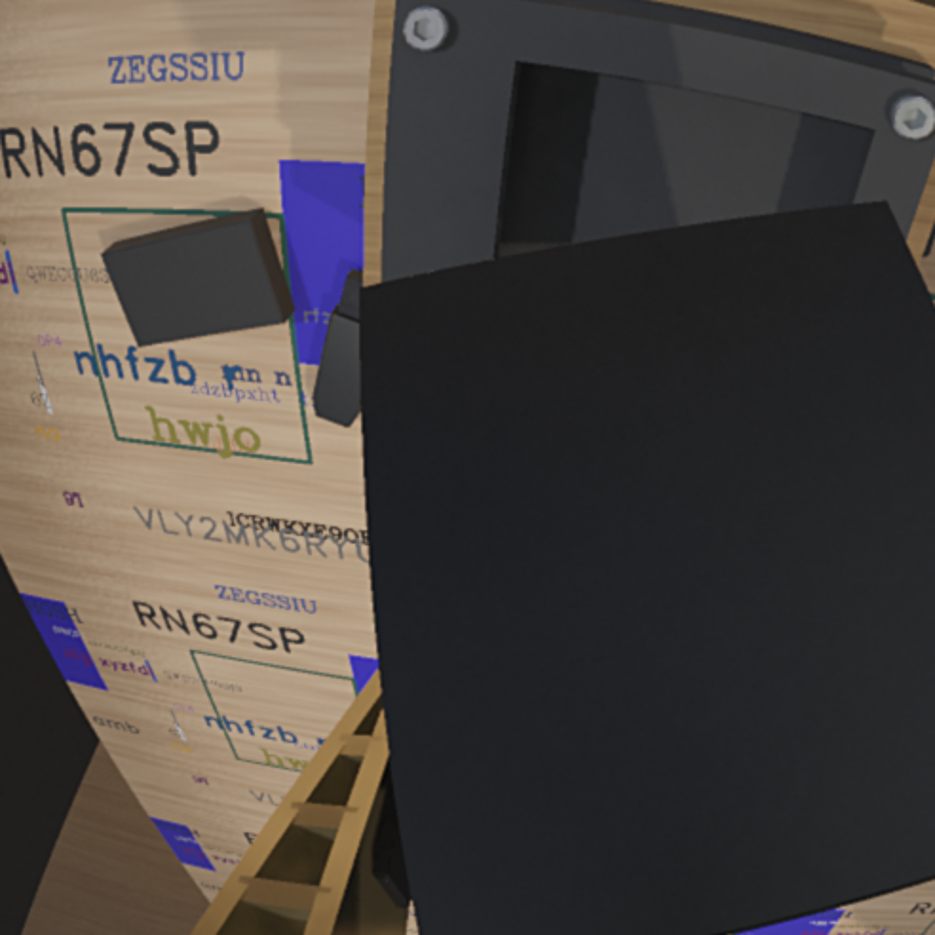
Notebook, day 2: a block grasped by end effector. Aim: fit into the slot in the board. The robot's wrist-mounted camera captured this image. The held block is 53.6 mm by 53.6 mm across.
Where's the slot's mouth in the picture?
[663, 251]

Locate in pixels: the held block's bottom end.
[637, 381]

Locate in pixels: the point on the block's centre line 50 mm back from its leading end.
[734, 791]

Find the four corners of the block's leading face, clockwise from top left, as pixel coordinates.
[359, 284], [885, 197], [817, 447], [469, 514]

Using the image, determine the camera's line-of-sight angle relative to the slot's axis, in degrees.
25°

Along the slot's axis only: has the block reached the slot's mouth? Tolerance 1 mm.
No

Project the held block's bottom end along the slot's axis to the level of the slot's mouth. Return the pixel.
[656, 250]

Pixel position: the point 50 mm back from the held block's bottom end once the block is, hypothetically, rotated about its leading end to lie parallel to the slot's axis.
[597, 722]

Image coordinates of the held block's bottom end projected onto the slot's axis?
[647, 381]

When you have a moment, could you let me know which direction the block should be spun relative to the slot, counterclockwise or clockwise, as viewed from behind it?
Clockwise

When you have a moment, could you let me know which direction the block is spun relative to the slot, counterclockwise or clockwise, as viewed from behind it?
Counterclockwise

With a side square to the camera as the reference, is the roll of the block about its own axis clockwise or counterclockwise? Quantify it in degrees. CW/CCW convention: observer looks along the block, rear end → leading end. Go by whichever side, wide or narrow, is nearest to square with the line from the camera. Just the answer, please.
Clockwise, 5°

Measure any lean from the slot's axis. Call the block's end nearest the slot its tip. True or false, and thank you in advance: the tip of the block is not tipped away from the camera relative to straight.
True

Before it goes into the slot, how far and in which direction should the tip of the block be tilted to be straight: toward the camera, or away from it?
22° away from the camera

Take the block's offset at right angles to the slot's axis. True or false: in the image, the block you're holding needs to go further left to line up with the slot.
False

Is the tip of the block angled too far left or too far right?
Too far left

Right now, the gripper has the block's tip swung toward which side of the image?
Left

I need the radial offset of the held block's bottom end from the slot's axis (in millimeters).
1.2 mm
